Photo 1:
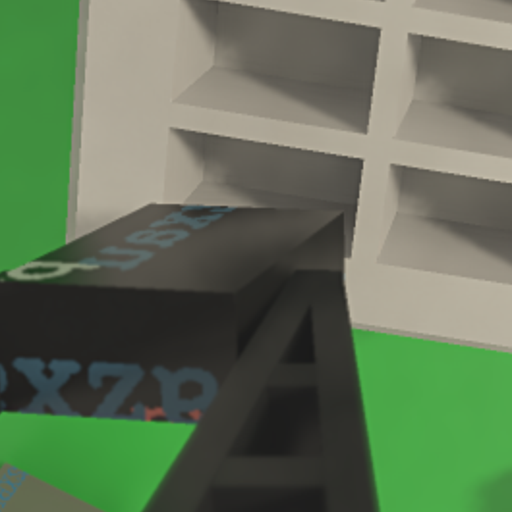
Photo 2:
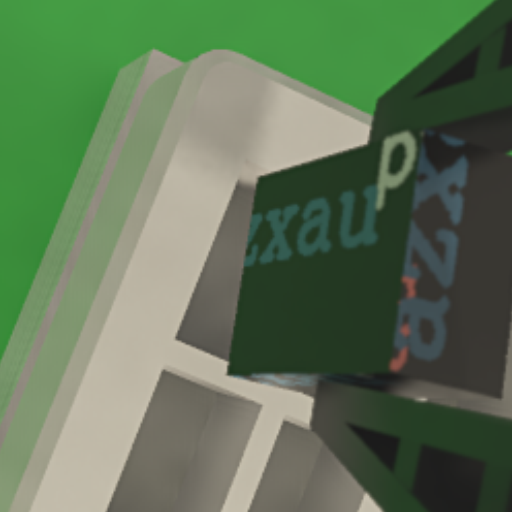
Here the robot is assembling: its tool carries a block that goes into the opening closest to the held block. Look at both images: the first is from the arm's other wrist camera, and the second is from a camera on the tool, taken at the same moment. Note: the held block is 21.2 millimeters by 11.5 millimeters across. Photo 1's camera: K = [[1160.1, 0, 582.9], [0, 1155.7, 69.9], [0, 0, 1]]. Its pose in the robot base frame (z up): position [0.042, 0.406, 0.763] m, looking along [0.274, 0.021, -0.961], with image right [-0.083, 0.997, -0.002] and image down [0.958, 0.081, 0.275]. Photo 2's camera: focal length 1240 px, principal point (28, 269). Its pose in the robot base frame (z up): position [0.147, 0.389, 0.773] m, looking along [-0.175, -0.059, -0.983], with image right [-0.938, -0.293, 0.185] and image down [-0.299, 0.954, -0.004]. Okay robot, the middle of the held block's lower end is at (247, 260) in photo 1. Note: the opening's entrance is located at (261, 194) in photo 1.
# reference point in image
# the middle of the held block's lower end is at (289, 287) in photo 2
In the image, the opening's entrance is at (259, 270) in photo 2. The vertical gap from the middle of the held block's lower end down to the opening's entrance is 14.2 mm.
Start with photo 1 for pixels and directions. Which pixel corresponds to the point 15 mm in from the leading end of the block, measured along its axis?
(182, 306)

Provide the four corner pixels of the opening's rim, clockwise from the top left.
(169, 126), (364, 159), (350, 259), (160, 228)

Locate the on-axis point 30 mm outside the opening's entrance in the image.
(173, 317)

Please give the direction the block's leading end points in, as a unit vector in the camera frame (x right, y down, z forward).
[0.12, -0.13, 0.98]

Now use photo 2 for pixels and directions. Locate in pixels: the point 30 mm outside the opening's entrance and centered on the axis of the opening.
(377, 269)

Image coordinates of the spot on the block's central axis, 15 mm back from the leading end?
(376, 275)

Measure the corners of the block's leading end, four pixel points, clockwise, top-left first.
(257, 176), (348, 203), (320, 397), (225, 375)

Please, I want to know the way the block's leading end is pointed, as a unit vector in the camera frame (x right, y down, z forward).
[-0.35, 0.09, 0.93]

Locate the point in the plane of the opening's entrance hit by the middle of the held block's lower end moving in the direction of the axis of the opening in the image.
(241, 286)

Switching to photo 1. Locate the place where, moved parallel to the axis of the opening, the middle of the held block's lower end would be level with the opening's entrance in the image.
(281, 207)

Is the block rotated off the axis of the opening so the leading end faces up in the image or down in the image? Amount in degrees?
8.7° down

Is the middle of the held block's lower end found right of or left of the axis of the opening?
right

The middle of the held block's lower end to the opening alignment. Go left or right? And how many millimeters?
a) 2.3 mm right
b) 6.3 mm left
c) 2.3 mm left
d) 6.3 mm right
c

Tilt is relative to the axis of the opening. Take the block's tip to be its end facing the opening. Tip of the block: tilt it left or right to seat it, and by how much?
Left by 6.9°

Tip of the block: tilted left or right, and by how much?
Right by 6.9°

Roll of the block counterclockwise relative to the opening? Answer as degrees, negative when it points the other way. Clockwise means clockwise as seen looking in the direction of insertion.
10.0

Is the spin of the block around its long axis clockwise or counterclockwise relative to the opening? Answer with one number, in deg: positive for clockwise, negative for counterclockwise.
-10.0

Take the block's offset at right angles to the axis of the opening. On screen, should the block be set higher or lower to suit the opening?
higher

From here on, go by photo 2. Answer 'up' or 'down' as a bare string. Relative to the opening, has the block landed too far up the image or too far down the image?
down

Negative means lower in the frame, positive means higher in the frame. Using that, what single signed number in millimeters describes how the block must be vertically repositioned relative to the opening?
+1.8 mm
